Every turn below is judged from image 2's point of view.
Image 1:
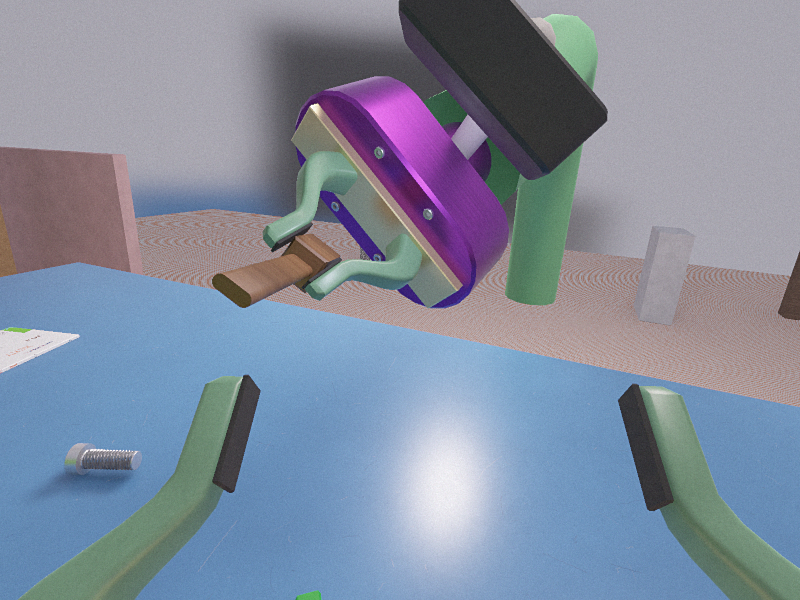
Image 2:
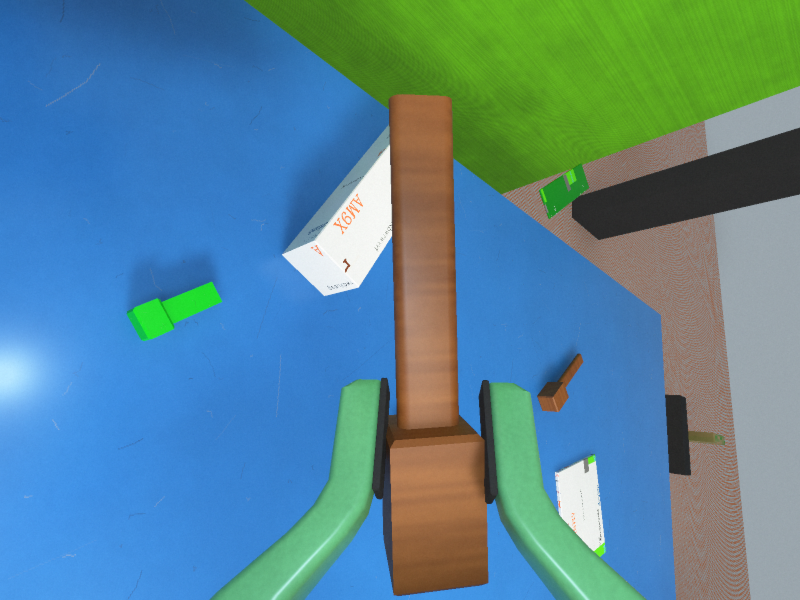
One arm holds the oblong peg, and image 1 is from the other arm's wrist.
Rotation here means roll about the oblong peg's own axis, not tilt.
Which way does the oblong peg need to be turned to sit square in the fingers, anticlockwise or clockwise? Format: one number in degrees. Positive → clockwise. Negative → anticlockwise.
-12
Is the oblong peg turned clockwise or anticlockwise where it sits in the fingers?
clockwise
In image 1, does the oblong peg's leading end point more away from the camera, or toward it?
toward
